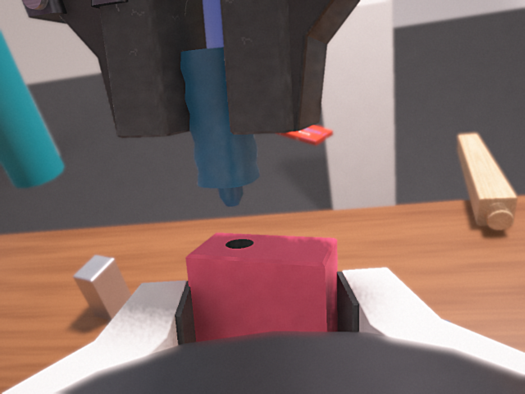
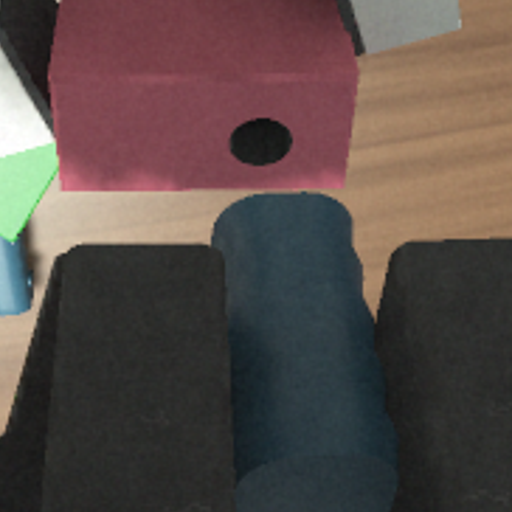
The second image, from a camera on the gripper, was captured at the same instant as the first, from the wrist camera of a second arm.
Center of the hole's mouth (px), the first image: x=239, y=243
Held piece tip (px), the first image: x=232, y=204
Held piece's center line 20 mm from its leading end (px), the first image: x=220, y=105
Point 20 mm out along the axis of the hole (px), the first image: x=232, y=148
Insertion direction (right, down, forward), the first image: [0.06, 0.97, 0.24]
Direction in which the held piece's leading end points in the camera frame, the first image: [0.09, 0.95, 0.30]
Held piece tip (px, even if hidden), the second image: x=276, y=205
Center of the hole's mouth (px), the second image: x=260, y=142
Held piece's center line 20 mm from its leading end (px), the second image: x=300, y=384
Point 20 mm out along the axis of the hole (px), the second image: x=276, y=309
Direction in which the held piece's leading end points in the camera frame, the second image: [-0.01, -0.57, 0.82]
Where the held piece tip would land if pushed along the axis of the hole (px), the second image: x=269, y=140
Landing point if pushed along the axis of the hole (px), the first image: x=235, y=243

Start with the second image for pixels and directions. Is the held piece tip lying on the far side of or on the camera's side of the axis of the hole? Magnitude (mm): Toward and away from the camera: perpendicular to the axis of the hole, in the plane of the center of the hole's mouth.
0.1 mm to the camera's side

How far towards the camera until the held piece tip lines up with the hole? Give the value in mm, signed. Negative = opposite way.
-0.1

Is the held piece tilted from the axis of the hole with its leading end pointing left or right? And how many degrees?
1° left

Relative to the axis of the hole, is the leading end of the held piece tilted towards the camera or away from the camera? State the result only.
Away
